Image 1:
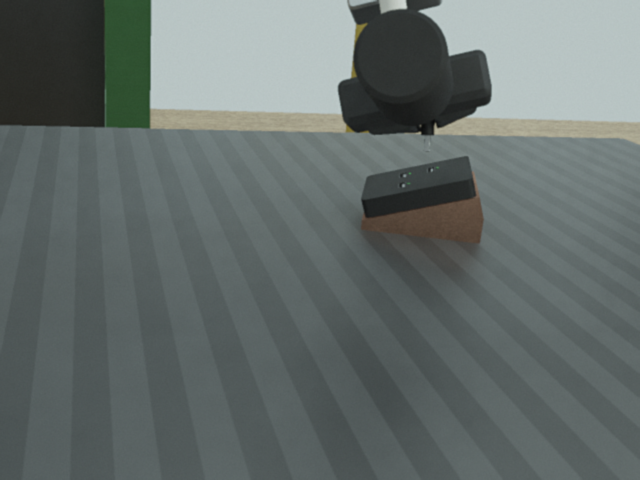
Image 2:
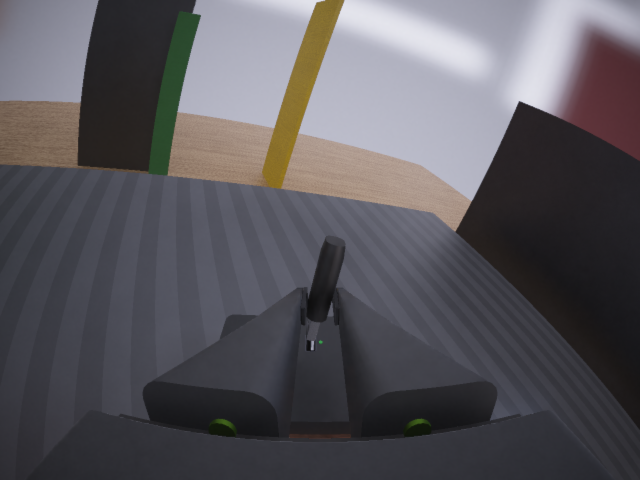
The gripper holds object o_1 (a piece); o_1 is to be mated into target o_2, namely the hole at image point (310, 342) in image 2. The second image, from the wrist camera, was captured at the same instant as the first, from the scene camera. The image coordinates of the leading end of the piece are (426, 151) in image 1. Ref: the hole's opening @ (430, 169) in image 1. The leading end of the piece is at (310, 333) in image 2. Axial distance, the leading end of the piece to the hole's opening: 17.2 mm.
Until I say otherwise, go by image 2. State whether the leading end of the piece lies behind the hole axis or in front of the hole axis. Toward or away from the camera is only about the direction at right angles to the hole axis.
In front
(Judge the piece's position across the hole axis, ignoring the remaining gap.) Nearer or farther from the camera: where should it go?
farther
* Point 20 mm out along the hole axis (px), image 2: (310, 316)
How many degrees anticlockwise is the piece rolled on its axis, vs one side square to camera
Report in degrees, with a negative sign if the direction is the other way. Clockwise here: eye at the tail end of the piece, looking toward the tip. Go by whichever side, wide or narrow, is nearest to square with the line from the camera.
9
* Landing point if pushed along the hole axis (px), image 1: (431, 172)
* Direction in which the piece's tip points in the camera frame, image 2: [-0.23, 0.93, 0.29]
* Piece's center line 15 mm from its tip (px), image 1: (427, 131)
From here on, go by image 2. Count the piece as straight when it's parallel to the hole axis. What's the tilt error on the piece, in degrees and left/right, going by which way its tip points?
14° left
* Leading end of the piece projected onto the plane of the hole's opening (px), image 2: (311, 355)
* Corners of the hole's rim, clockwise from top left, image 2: (306, 334), (315, 334), (315, 351), (305, 350)
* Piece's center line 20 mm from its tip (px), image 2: (319, 299)
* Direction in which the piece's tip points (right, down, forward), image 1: [-0.03, 0.99, 0.13]
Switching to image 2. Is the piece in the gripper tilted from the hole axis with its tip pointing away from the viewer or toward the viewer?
Toward
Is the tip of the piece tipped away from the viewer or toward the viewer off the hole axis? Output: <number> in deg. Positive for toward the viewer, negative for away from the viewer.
12
